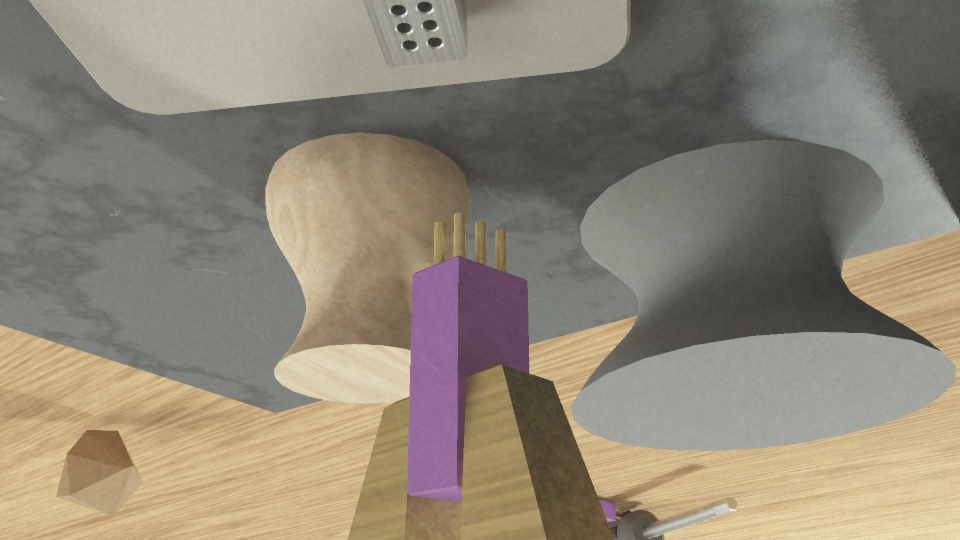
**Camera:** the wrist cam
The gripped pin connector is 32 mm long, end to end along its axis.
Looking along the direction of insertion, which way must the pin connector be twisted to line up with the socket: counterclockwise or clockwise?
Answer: clockwise

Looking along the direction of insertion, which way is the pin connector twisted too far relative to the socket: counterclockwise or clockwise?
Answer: counterclockwise

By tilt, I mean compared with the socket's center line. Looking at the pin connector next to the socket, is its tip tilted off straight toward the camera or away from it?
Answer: Its tip is tilted off toward the camera.

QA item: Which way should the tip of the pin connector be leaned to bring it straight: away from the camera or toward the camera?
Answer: The tip should be leaned 5° away from the camera.

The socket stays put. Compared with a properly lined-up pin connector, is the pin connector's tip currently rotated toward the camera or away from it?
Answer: The tip is rotated 5° toward the camera.

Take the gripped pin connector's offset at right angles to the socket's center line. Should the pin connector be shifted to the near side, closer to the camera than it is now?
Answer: Yes

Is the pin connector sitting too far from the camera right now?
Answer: Yes

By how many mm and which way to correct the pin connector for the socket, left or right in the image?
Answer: 6.7 mm left

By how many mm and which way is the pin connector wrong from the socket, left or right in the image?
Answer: 6.7 mm right

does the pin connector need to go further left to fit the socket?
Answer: yes
